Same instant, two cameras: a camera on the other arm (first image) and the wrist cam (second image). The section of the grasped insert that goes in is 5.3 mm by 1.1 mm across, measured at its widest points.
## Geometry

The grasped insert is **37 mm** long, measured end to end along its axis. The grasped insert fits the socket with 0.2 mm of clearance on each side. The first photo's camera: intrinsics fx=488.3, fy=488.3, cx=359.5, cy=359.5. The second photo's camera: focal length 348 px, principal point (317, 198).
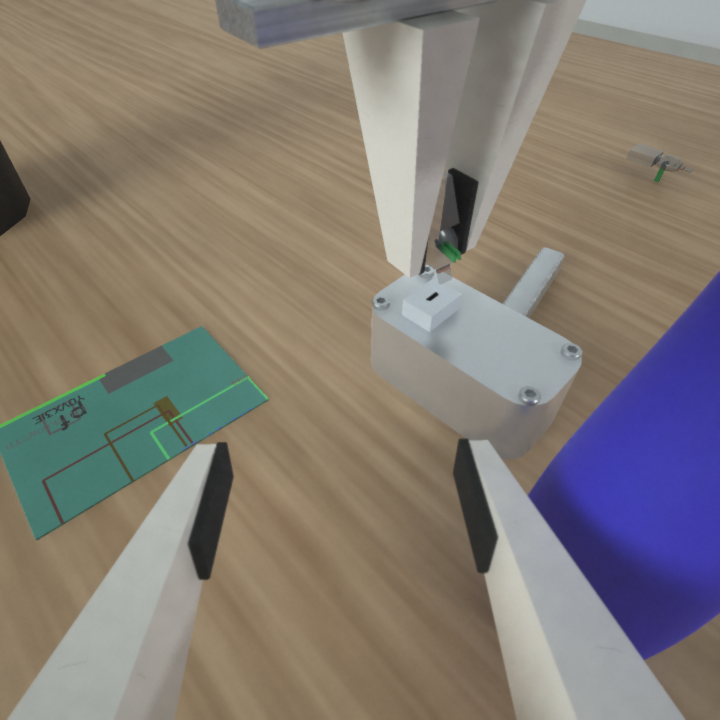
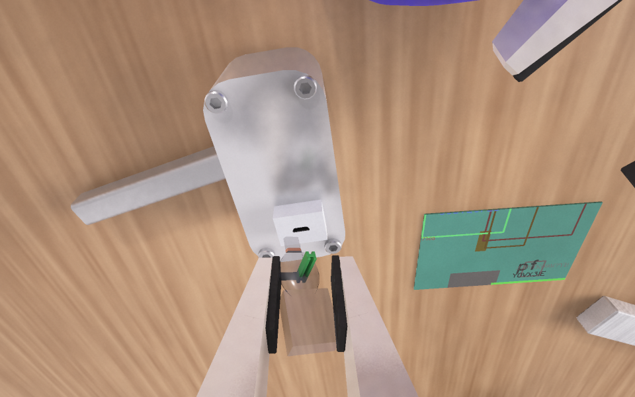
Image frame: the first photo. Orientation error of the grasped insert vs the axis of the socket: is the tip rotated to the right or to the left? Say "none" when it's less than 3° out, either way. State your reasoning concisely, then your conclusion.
Tip at (446, 281)
20 mm back along its center line: (436, 230)
If it were straight, that would be at (454, 230)
The difference has a component of 17.8 px to the left
At about 3.2 px/mm, that's 17.8 / 3.2 = 5.6 mm
Its back end leans asin(5.6 / 20) = 16° that way, so its tip points to the right
So: Right
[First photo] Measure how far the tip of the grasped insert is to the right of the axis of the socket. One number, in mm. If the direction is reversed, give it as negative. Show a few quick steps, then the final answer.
Tip at (446, 281), socket at (432, 296)
Gap along the axis ≈ 7.0 mm
Pushed straight in, it lands at (443, 296)
Its miss has a component of 10.7 px to the right
Scale that way ≈ 2.85 px/mm
Offset = 10.7 / 2.85 = 3.8 mm
So: 3.8
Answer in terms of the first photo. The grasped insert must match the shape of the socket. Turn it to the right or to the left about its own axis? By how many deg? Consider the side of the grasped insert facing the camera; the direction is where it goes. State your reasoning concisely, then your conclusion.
Across its tip, its midline runs from (439, 284) to (452, 278)
Matched to the socket, that would run from (441, 285) to (450, 276)
So it's rolled about 24° to the left
So: 24° right
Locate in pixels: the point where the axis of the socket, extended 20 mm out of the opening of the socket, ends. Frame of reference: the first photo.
(439, 249)
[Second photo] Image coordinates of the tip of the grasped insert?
(291, 237)
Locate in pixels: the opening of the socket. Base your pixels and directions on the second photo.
(300, 229)
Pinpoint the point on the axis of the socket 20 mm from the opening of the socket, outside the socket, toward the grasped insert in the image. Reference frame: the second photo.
(300, 271)
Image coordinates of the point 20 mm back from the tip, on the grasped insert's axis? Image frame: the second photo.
(302, 291)
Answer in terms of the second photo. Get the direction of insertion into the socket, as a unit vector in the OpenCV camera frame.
[-0.03, -0.57, 0.82]
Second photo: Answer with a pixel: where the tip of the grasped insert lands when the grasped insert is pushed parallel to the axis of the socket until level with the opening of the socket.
(291, 224)
